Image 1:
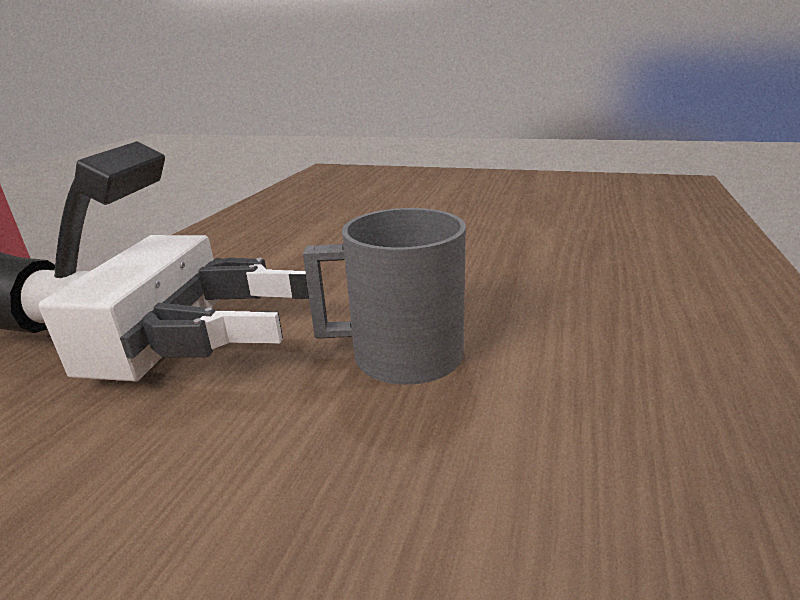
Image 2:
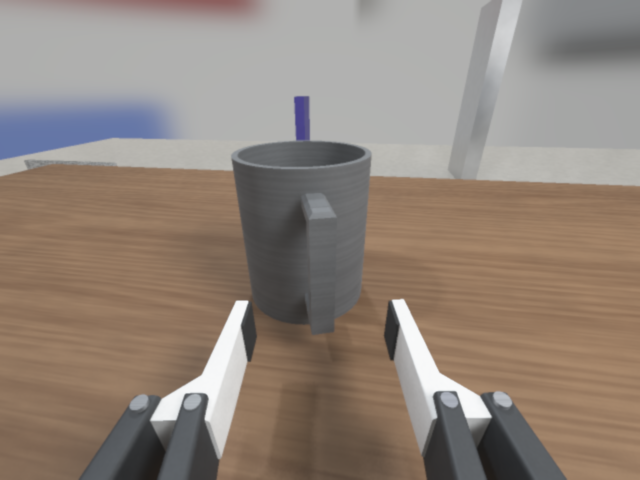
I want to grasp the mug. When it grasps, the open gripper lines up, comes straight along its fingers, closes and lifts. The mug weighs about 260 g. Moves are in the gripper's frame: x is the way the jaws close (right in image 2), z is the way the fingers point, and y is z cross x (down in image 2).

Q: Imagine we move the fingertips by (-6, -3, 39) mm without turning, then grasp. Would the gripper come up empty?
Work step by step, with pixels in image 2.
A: Open fingertips: (256, 266) and (361, 265)
Their height above the table: 46 mm
Way in: clear.
The fingers overlap it by 26 mm from their tips.
Width at the pads: 9 mm
Once gripped, the pads press on it head-on.
Weight: about 260 g
Center of mass: (306, 239)
The pads can hold that.
Answer: No.

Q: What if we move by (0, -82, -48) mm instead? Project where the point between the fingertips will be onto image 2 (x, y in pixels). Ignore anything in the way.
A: (318, 153)

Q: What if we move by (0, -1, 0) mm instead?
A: (320, 317)

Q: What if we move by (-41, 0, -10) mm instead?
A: (222, 337)

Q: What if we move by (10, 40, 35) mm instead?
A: (336, 325)

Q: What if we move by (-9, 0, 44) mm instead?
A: (304, 265)

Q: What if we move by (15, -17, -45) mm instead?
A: (375, 388)

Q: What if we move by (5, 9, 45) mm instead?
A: (327, 275)

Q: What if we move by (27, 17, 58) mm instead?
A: (360, 275)
